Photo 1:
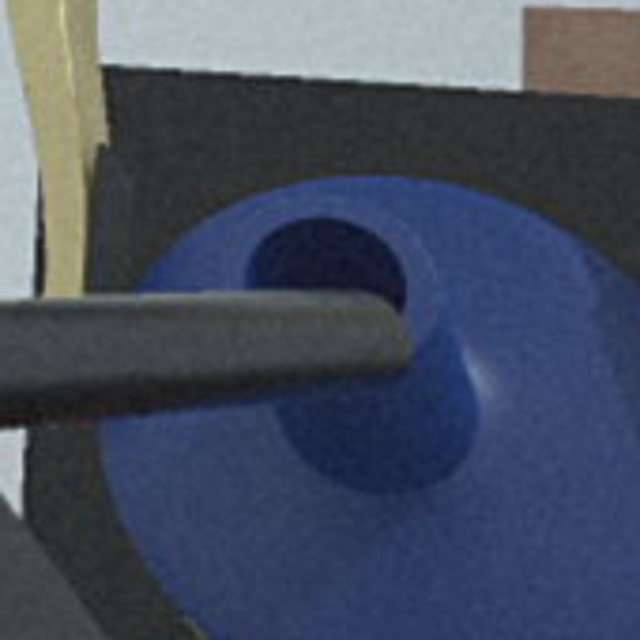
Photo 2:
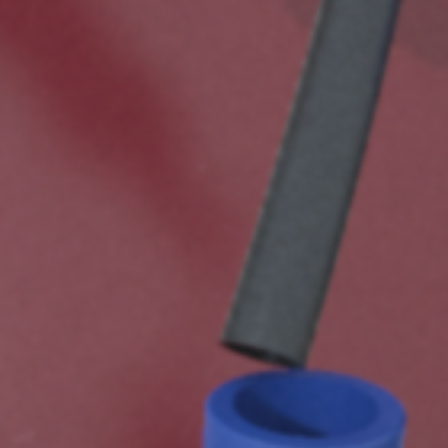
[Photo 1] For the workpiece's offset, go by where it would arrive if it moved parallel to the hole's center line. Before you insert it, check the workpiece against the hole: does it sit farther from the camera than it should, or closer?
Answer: Closer
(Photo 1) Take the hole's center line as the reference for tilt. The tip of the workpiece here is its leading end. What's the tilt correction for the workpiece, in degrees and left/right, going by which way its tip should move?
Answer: 27° left
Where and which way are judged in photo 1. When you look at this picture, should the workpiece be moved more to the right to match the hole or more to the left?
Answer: left
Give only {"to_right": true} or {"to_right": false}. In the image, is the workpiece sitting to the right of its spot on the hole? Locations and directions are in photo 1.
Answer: {"to_right": true}
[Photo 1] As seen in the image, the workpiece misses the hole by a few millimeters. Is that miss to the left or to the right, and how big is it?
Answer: To the right, 1.0 mm
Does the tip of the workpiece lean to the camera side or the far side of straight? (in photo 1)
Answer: It leans to the far side, by 20°.
